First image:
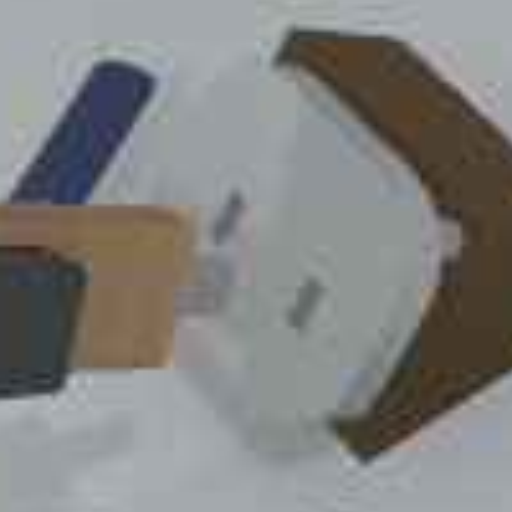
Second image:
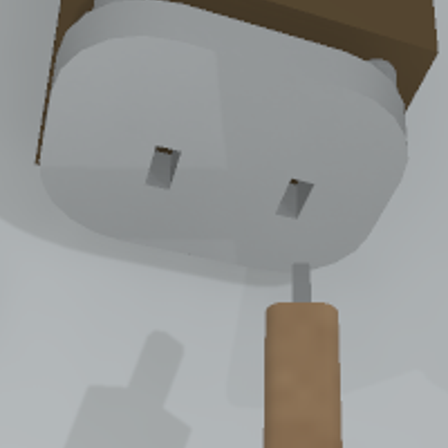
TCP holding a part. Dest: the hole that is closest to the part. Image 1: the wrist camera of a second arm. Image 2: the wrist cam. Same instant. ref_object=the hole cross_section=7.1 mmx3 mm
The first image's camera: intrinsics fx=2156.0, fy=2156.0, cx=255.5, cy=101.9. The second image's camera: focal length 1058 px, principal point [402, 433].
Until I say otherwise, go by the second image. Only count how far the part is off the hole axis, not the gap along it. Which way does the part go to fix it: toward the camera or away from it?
Away from the camera, 2.5 mm.
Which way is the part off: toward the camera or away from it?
Toward the camera, 2.5 mm.
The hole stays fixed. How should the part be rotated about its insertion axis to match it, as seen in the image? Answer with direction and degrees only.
clockwise 18 degrees
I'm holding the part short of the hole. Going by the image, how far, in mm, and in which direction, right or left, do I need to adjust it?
0.8 mm, left
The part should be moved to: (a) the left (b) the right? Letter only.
a
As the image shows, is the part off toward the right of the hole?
Yes
